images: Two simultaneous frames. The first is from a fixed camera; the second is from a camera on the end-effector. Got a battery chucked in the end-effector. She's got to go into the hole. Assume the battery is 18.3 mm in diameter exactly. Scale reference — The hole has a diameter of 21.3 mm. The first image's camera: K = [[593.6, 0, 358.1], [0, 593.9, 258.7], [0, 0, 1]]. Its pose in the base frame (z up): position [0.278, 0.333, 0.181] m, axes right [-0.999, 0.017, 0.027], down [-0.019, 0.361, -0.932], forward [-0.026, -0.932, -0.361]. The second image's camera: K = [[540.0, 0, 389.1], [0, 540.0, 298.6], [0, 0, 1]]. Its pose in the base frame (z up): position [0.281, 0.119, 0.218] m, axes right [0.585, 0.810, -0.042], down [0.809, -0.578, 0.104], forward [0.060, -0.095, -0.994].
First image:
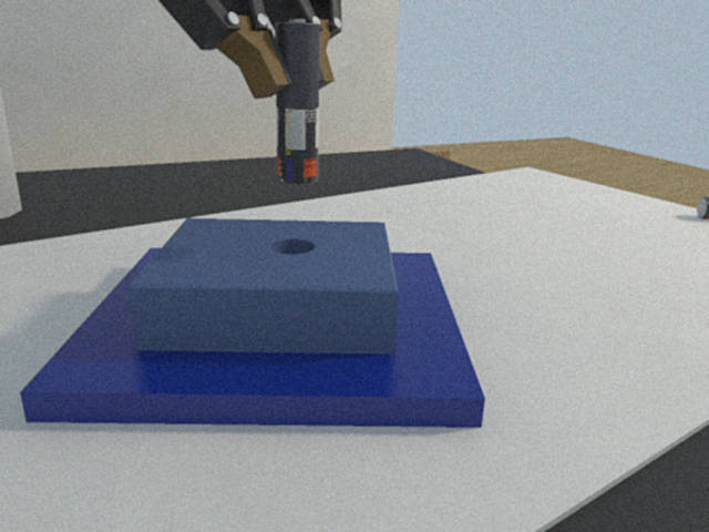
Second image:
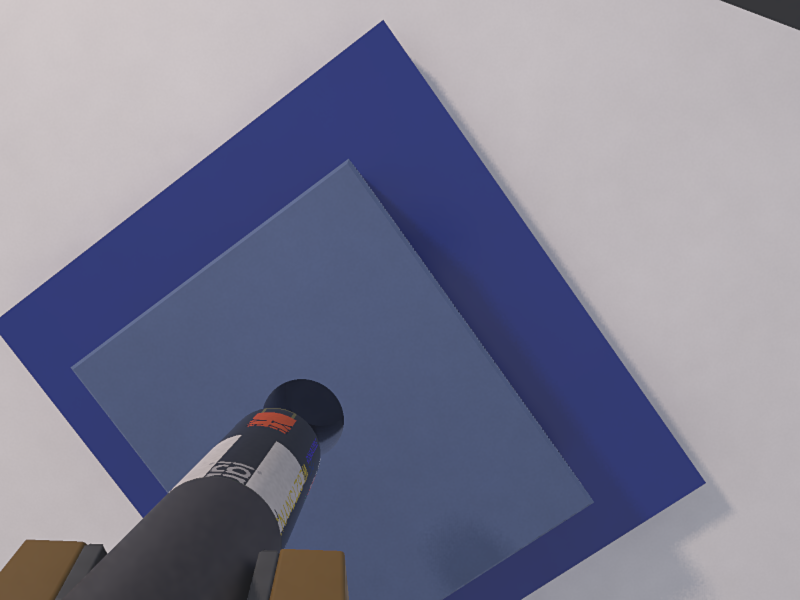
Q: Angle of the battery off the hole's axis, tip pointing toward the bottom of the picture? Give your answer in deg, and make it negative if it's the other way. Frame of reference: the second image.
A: 1

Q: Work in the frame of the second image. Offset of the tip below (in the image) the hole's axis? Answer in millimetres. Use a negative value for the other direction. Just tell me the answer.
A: -4.3

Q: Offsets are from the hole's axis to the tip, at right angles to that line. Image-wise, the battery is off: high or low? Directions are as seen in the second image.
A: High

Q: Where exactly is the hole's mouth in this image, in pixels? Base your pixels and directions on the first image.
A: [293, 246]

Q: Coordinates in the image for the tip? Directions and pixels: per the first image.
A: [297, 179]

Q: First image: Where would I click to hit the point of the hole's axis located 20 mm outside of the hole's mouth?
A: [292, 205]

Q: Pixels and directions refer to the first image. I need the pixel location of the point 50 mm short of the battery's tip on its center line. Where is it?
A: [297, 61]

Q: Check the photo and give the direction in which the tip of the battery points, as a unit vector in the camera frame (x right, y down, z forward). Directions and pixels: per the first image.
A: [-0.04, 0.93, 0.37]

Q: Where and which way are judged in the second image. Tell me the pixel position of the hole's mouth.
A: [302, 419]

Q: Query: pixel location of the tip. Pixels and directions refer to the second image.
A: [274, 453]

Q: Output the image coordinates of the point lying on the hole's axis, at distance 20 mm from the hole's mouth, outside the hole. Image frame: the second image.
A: [284, 449]

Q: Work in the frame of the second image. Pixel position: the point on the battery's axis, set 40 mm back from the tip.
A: [190, 577]

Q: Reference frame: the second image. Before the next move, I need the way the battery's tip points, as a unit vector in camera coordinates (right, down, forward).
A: [0.04, -0.09, 0.99]

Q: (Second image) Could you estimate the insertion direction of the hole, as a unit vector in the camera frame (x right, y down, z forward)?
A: [0.04, -0.10, 0.99]

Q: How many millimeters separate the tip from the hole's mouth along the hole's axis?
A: 32.9 mm

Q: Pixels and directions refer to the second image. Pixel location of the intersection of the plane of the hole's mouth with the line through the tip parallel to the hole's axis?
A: [307, 403]

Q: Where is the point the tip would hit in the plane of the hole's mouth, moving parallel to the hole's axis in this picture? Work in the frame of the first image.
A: [298, 249]
